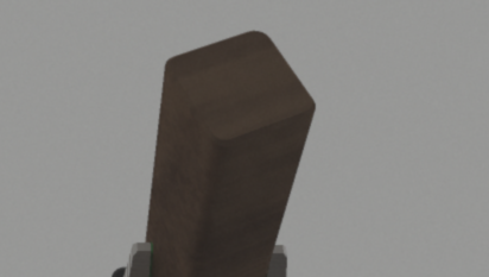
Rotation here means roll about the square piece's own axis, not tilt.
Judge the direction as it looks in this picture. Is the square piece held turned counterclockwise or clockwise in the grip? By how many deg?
Counterclockwise, 26.2°
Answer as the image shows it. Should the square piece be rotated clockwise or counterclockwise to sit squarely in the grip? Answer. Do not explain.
Clockwise
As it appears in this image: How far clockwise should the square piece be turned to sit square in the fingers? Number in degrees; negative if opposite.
26.2
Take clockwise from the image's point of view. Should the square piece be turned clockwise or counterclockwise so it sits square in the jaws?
Clockwise
